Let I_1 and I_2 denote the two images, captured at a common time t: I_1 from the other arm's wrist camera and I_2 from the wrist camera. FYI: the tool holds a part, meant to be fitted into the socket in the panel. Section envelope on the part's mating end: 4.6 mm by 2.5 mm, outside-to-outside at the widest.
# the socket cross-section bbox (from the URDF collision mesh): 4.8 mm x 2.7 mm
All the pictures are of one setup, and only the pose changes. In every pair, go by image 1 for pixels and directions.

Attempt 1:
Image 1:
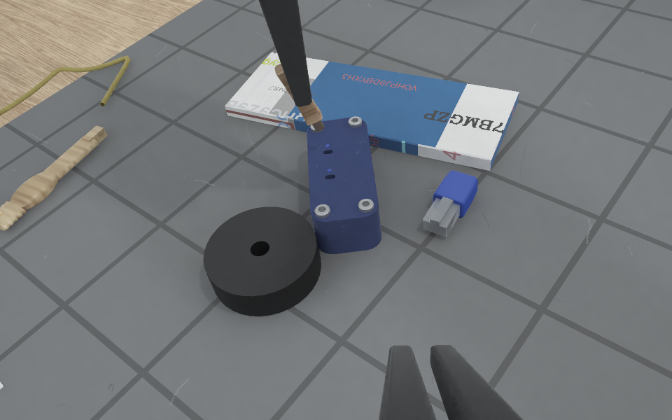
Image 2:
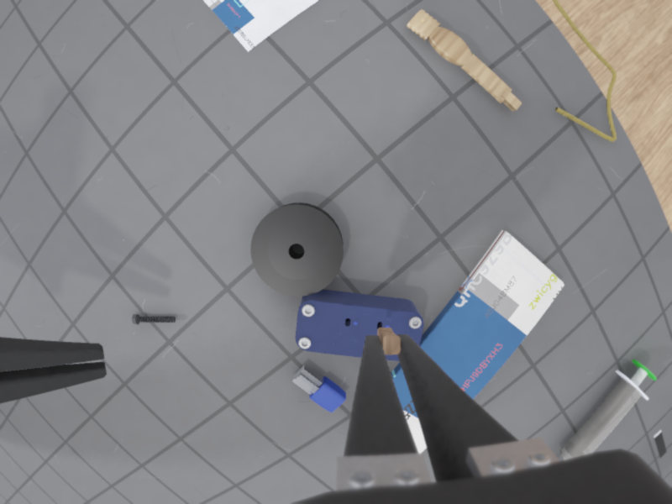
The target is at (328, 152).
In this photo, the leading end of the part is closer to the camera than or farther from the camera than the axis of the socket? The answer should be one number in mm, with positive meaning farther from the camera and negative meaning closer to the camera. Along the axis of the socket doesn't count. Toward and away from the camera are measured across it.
0.3
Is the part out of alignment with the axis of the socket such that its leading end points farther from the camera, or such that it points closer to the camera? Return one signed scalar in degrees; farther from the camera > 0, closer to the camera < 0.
3
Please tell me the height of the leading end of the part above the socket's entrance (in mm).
14.6 mm

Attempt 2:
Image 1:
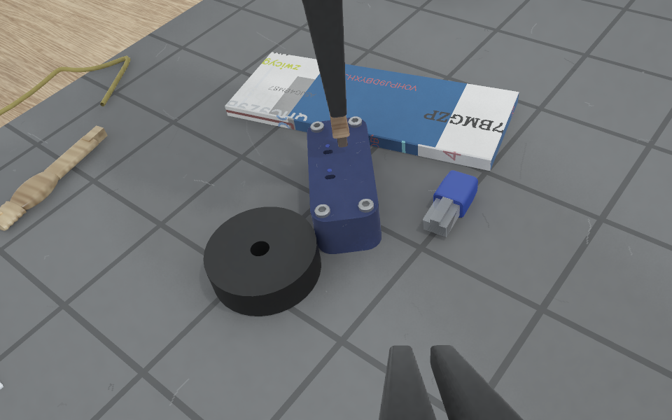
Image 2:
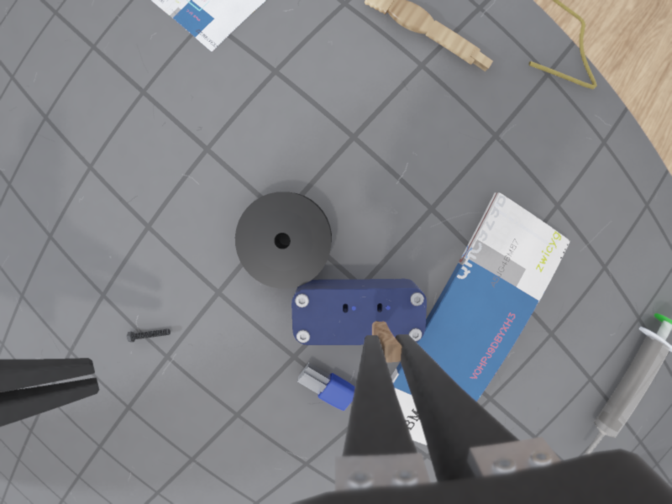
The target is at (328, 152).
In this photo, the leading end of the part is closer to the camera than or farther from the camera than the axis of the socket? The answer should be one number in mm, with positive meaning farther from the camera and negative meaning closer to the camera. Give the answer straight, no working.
-2.1
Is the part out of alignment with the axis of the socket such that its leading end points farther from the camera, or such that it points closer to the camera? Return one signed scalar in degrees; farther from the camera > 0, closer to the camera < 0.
-4
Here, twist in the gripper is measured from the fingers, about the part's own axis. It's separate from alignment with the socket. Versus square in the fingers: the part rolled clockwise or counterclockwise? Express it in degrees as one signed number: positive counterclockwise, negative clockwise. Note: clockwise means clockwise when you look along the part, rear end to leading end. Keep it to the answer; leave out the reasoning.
0
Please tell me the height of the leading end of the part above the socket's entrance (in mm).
4.3 mm

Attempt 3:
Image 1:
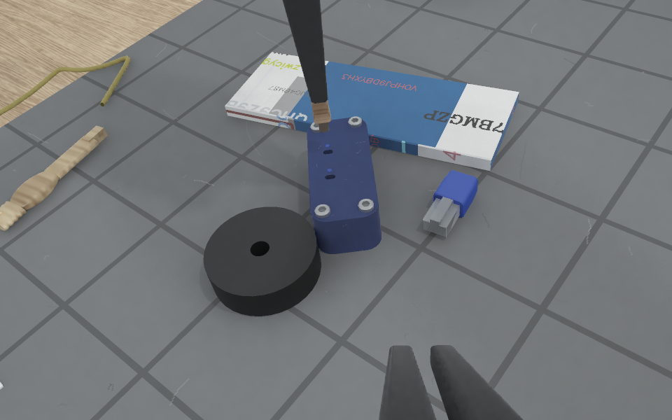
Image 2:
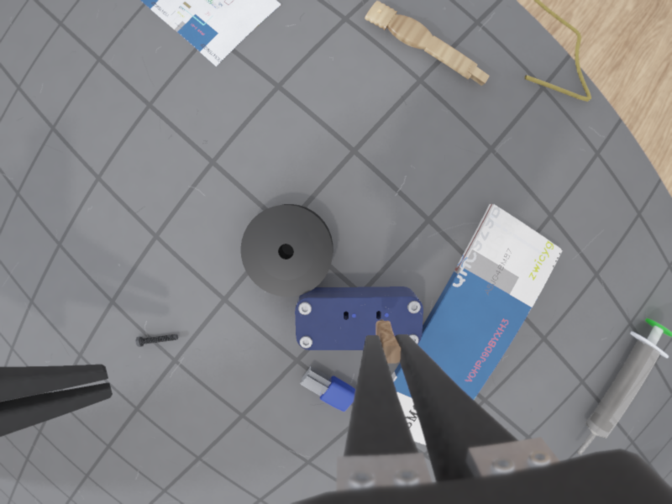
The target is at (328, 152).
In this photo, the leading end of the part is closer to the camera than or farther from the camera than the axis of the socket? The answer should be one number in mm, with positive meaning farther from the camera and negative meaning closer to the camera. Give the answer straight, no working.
0.0
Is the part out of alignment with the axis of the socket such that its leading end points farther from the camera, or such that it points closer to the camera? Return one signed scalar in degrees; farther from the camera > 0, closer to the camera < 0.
0
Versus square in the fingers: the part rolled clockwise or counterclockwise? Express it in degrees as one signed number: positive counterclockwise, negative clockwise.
0
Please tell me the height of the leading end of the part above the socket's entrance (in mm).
13.4 mm
